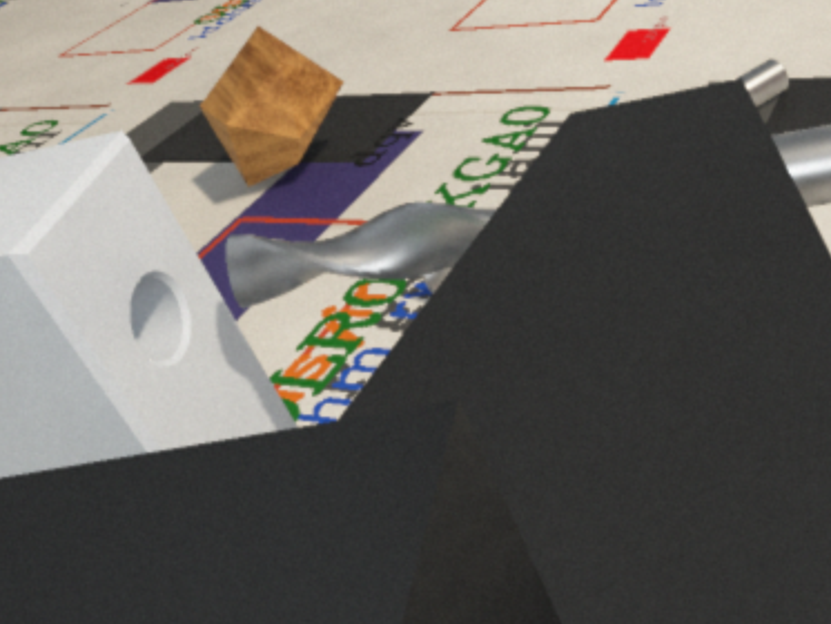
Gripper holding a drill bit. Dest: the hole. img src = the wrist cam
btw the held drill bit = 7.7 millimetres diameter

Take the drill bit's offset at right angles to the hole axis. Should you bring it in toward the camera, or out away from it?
In toward the camera
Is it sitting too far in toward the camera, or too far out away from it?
Too far out away from it
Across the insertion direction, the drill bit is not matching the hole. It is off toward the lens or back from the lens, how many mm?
Back from the lens, 5 mm.
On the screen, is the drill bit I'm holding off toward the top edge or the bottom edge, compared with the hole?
top
